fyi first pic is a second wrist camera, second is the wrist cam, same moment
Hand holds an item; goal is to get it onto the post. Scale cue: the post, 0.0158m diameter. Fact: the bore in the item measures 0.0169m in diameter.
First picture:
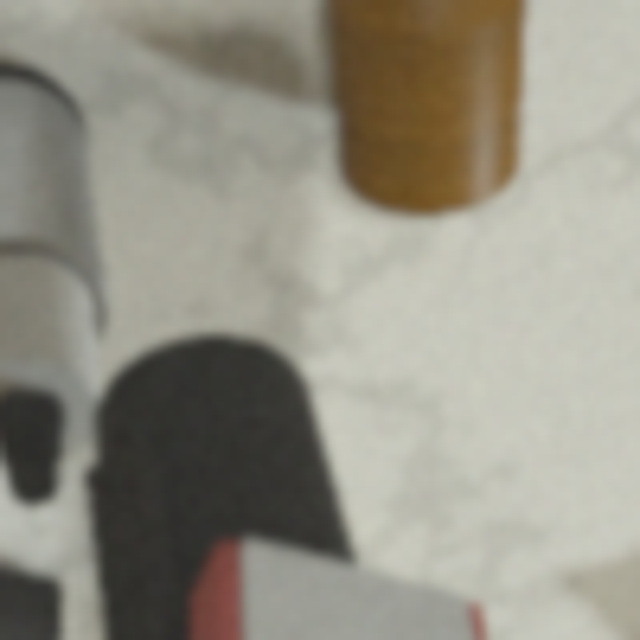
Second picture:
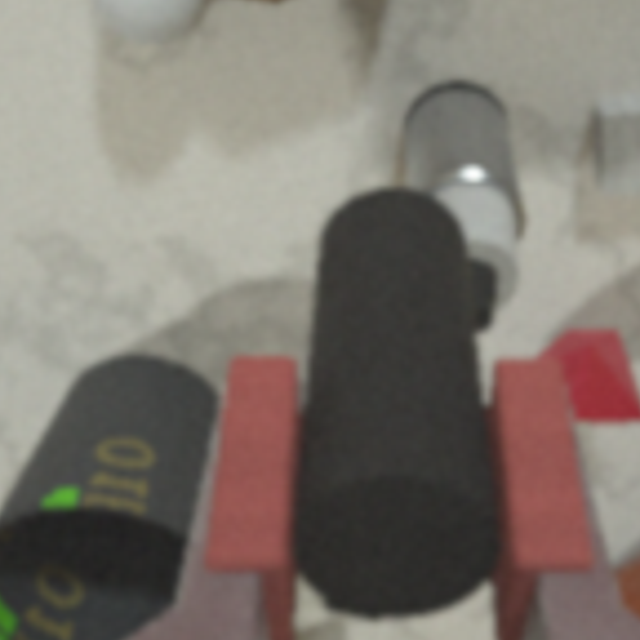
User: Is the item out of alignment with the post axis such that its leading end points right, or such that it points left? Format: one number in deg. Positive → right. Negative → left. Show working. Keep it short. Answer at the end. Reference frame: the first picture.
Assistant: Leading end at (203, 419)
10 mm back along its center line: (218, 495)
If it were straight, that would be at (218, 495)
The difference has a component of 0.2 px right
At about 11.39 px/mm, that's 0.2 / 11.39 = 0.0 mm
Its back end leans asin(0.0 / 10) = 0° that way
Answer: 0
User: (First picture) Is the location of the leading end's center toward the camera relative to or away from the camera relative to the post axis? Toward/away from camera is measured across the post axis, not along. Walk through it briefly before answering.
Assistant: The first picture: leading end at (203, 419), post at (34, 490)
The second picture: leading end at (392, 250), post at (478, 321)
Let g be the gap along the axis, d the offset away from the first picture's camera, and s the offset to the right in the first picture
s ≈ 16.5 mm
In the first picture it looks -5.2 mm out along the axis: 0.69 g + 0.72 d - 0.06 s = -5.2
In the second picture it looks -10.5 mm across the axis (right is positive): 0.98 d - 0.22 s = -10.5
Solving: g = 1.2 mm, d = -7.0 mm
Answer: toward
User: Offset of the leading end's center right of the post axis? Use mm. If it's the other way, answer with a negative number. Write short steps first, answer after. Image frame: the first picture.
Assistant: Leading end at (203, 419), post at (34, 490)
Gap along the axis ≈ 1.1 mm
Pushed straight on, it lands at (201, 411)
Its miss has a component of 176.7 px right
Scale that way ≈ 10.71 px/mm
Offset = 176.7 / 10.71 = 16.5 mm
Answer: 16.5
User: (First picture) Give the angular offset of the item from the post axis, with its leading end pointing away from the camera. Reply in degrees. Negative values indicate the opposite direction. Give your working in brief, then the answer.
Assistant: If it were straight, the item would be seen about 42° from end-on
It's seen about 42° from end-on
Its back end leans 42 - 42 = 0°
Answer: 0
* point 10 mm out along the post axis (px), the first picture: (40, 566)
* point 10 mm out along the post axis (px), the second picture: (483, 364)
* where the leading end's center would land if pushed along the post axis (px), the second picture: (392, 246)
